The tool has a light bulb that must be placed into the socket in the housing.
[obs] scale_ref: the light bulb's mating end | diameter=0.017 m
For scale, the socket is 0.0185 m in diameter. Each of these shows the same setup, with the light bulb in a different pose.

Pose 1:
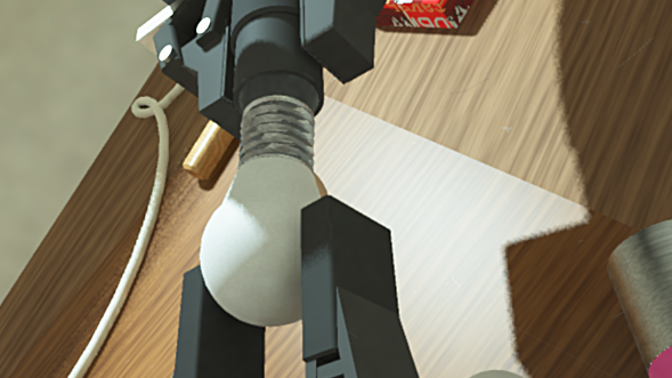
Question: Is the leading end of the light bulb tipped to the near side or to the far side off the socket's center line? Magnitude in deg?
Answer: near side, 2°

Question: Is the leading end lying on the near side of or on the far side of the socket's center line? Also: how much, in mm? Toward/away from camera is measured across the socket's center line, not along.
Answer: 0.0 mm

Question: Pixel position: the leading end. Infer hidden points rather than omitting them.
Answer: (278, 117)

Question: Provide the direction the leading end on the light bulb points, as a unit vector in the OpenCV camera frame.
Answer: [0.04, -0.84, 0.54]

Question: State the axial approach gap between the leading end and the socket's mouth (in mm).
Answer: 5.0 mm

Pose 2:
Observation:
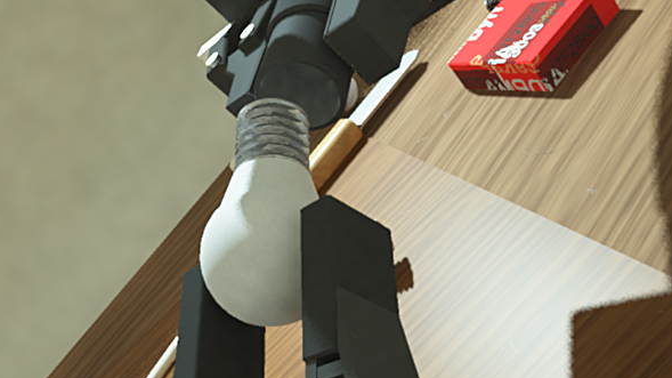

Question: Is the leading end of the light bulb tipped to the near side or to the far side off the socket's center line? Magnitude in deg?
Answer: near side, 5°

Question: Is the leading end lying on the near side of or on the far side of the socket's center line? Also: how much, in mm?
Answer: far side, 6.7 mm

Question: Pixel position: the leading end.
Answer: (272, 120)

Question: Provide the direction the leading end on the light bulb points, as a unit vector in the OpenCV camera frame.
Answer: [0.00, -0.82, 0.57]

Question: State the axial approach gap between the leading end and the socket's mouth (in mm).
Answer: 2.9 mm

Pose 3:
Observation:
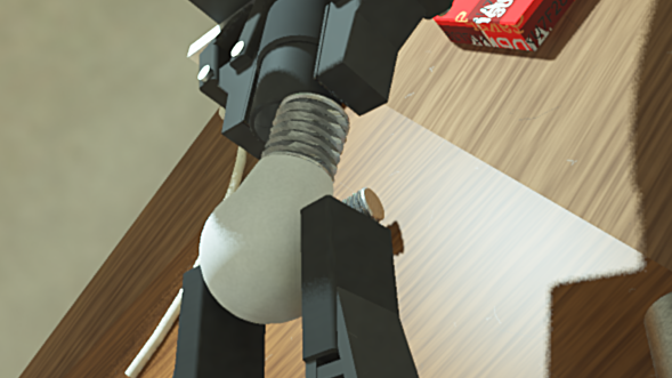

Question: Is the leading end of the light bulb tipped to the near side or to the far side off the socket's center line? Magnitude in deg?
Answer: near side, 5°

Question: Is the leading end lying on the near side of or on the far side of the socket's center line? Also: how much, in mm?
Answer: near side, 8.0 mm

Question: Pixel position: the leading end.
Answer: (315, 115)

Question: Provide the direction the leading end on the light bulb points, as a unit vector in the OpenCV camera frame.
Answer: [0.28, -0.84, 0.47]

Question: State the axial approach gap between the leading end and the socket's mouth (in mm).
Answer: 1.3 mm

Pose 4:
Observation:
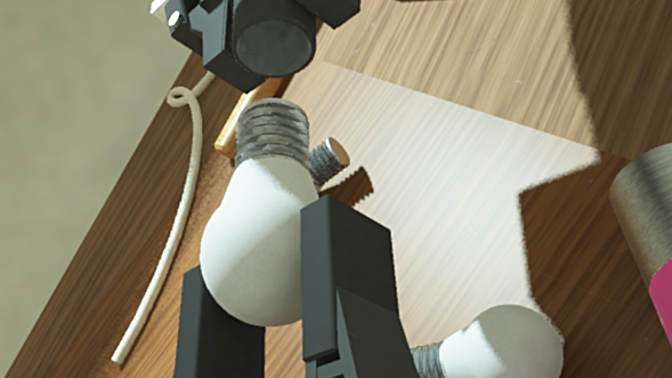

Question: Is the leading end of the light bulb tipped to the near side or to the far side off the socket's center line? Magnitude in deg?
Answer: 0°

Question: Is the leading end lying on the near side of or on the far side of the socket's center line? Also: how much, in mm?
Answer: 0.0 mm

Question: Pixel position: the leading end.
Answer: (272, 120)

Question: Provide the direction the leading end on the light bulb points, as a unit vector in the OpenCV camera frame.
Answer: [0.00, -0.82, 0.57]

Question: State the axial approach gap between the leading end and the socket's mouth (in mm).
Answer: 23.3 mm
